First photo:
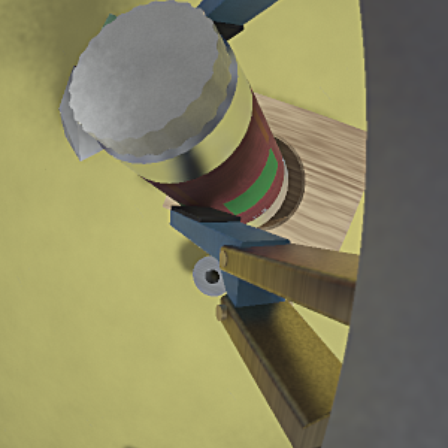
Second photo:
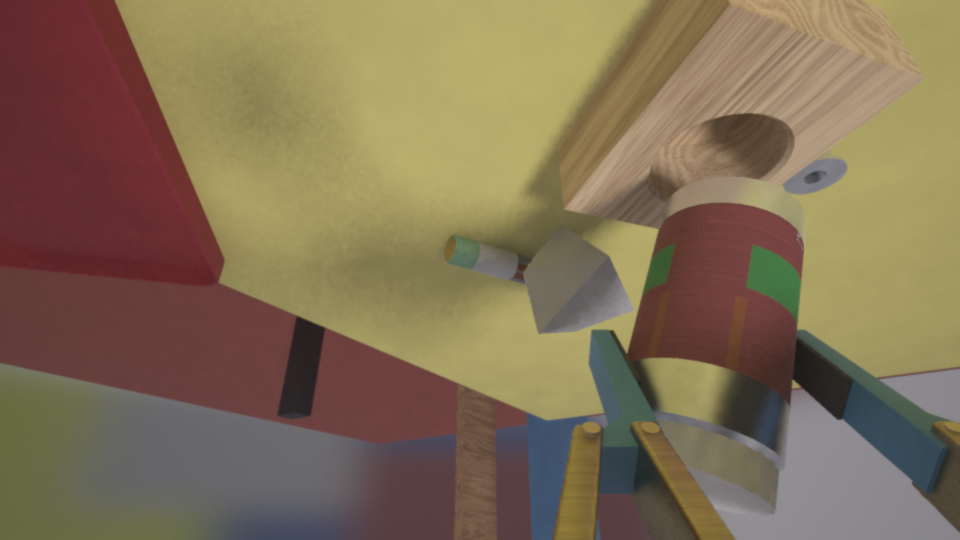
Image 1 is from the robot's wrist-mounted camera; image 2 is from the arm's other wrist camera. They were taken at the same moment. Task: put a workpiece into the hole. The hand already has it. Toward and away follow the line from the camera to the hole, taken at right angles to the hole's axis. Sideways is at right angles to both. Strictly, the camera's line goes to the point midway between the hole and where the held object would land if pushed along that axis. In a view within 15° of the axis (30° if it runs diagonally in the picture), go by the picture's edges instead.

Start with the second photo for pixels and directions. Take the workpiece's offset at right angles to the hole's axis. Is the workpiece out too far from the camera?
Yes
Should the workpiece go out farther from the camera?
No
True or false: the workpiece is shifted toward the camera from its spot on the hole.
False
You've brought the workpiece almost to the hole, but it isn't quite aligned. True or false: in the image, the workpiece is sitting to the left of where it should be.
True
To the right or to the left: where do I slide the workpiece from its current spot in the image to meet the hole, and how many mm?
To the right, 0.6 mm
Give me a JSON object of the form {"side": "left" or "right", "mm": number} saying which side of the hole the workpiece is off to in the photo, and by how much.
{"side": "left", "mm": 0.6}
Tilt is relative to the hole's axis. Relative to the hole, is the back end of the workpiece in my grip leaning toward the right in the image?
No
